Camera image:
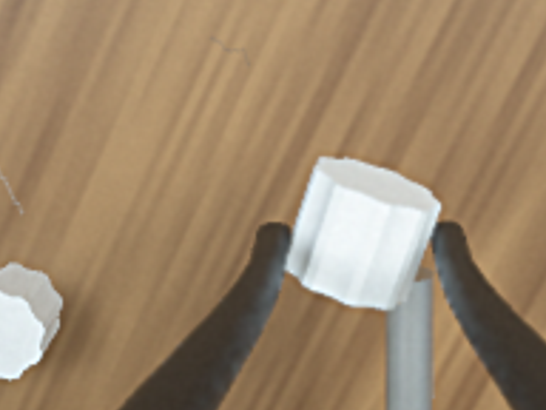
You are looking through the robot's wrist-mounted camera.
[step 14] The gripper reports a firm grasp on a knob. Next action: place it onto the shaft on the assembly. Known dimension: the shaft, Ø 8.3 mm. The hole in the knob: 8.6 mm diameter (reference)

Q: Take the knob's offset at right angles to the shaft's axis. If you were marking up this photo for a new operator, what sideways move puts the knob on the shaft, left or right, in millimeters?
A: Right, 10.8 mm
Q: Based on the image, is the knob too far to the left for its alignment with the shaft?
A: Yes
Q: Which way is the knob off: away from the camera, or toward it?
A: toward
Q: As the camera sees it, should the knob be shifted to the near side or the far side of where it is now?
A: the far side
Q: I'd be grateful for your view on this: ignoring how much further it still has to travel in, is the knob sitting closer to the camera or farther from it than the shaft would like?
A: closer
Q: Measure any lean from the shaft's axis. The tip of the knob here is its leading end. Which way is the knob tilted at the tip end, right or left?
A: Left
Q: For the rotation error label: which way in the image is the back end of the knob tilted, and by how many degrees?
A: Right, 18.8°
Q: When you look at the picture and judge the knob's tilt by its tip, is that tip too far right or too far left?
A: The tip is too far left.
